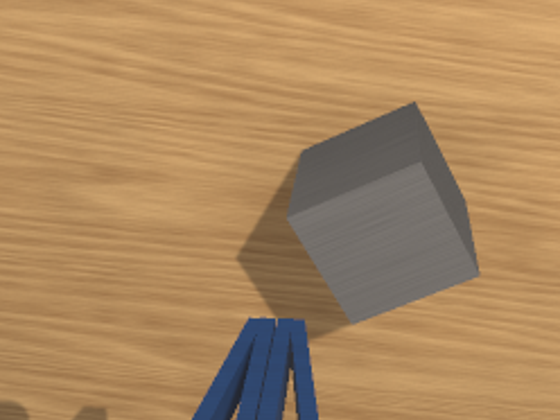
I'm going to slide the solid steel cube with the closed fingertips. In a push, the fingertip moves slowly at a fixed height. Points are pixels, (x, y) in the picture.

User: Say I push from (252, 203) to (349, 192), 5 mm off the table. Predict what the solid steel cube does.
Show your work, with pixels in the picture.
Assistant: In the picture, it goes mostly right.
The center of mass is at (384, 209). Projected to the push's height, it's at (385, 185).
The push's line passes through the center of mass.
Pushing right, through the center of mass, slides it with almost no turn.
Answer: It slides along with almost no turn.
